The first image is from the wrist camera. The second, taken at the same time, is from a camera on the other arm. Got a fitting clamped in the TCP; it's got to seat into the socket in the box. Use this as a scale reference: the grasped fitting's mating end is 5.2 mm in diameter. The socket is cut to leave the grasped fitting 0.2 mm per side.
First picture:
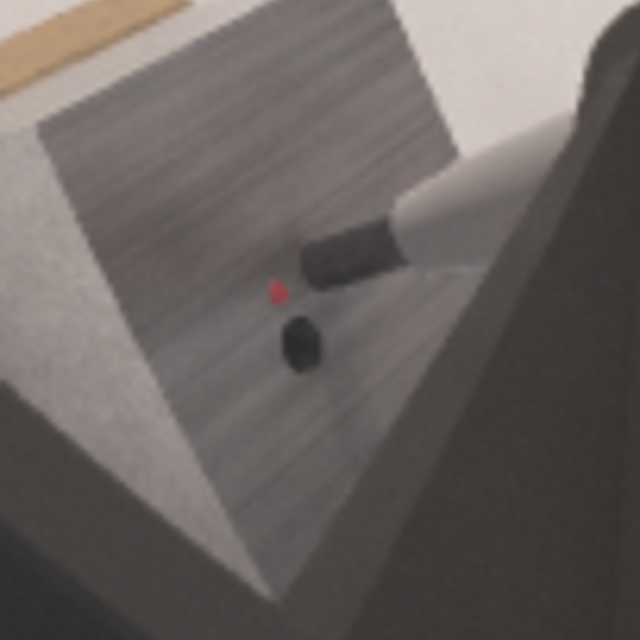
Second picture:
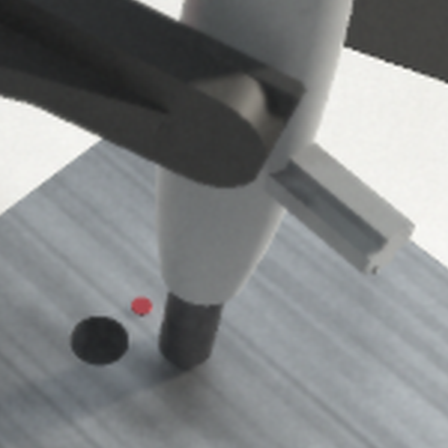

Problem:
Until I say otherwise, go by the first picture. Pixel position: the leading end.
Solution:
x=318, y=266

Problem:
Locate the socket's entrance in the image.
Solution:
x=302, y=345

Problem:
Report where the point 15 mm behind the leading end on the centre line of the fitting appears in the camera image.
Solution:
x=434, y=229

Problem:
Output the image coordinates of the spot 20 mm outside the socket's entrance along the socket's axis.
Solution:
x=463, y=321

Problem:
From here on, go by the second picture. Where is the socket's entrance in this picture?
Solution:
x=99, y=340

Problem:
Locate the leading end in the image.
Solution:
x=184, y=345

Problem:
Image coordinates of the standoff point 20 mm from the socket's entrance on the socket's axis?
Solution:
x=97, y=226

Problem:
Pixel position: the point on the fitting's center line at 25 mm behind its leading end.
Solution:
x=220, y=196

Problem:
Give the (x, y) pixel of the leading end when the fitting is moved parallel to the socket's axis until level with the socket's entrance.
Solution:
x=184, y=347

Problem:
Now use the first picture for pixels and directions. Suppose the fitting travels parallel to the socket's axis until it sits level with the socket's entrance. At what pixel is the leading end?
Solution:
x=314, y=267

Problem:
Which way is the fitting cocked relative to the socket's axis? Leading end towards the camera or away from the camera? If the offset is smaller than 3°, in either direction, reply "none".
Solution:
none

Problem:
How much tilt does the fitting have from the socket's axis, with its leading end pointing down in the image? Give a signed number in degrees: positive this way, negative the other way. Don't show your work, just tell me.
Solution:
5

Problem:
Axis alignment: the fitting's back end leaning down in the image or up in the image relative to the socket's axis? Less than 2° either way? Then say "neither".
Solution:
Up

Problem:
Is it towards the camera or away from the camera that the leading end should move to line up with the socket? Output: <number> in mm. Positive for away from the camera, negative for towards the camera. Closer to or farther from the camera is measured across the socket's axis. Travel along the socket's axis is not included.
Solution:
-3.8

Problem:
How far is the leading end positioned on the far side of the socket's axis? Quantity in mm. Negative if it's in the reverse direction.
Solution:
3.8
